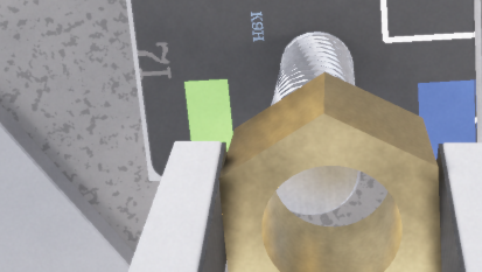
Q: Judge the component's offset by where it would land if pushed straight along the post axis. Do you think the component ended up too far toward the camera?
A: Yes

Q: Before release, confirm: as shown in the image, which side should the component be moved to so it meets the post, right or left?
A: Left

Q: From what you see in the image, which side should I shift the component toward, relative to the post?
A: The left

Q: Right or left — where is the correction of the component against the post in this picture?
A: Left
